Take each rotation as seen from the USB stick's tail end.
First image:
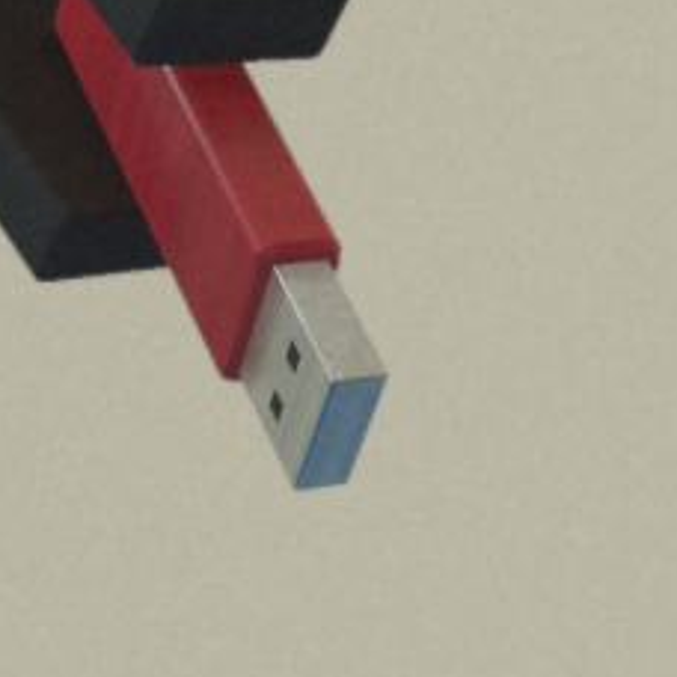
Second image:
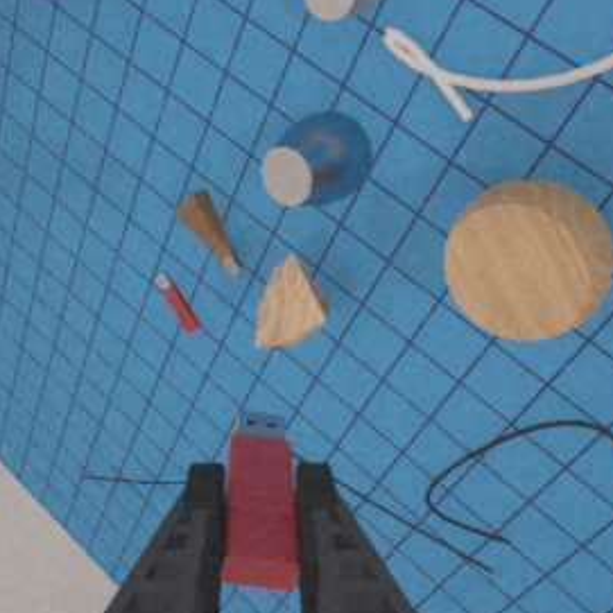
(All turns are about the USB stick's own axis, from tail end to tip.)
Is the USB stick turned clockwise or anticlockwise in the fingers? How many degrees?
Clockwise, 10°
